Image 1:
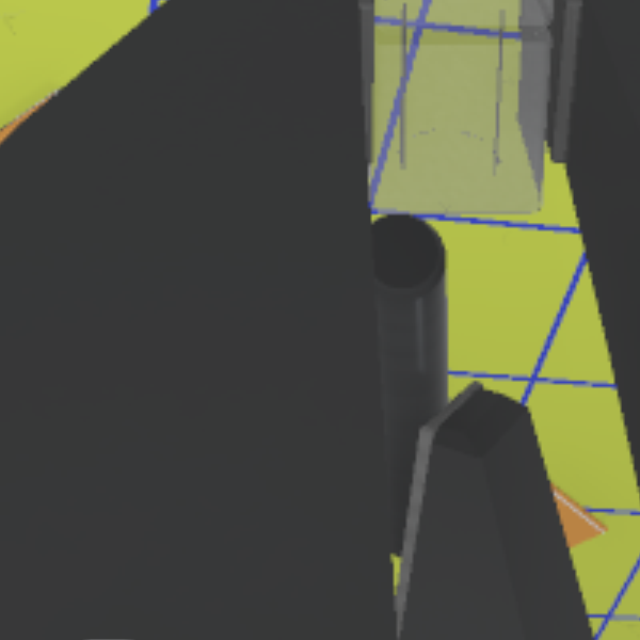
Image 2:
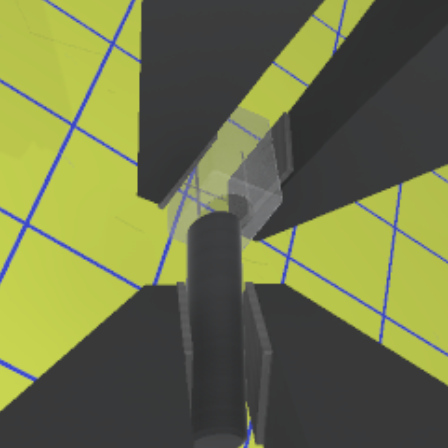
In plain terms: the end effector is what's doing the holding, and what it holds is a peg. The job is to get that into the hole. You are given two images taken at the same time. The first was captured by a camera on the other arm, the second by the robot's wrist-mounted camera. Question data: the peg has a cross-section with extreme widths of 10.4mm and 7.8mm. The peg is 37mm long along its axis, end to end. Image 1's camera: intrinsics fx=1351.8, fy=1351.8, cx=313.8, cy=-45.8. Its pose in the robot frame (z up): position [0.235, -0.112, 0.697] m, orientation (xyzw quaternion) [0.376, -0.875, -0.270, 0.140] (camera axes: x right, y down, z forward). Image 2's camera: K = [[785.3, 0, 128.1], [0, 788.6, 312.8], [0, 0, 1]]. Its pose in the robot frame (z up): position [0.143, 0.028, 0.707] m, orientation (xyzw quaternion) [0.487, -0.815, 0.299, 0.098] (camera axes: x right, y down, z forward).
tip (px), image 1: (400, 249)
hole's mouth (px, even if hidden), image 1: (448, 164)
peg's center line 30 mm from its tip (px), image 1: (409, 474)
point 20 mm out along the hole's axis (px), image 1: (442, 357)
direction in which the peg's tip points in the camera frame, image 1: [-0.06, -0.84, -0.54]
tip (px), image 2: (213, 227)
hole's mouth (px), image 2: (224, 219)
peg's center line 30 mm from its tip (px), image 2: (215, 398)
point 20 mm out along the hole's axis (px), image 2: (233, 306)
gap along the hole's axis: 6.7 mm
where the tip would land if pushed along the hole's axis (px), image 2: (211, 199)
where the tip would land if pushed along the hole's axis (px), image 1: (401, 181)
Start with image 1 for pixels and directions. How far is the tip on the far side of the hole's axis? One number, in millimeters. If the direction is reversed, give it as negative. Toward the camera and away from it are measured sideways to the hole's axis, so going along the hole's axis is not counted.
-3.0
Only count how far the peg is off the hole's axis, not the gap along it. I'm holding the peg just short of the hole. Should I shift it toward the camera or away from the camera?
I should shift it away from the camera.
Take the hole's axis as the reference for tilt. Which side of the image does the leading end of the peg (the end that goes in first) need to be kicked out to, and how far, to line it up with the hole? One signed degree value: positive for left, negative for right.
-2°
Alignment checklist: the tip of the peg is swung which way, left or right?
left
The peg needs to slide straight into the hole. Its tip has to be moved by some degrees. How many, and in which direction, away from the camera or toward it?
11 degrees, away from the camera.
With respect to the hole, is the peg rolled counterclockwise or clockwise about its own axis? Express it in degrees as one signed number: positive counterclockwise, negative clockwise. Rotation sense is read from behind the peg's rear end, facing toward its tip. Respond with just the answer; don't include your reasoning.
-2
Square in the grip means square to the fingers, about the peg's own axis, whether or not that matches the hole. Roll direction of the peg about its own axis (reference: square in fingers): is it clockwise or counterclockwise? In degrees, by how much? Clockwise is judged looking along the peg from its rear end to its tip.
clockwise, 28°
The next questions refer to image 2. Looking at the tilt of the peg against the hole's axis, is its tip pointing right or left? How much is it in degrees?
right, 3°
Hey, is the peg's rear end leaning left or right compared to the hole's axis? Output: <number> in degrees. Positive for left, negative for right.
3
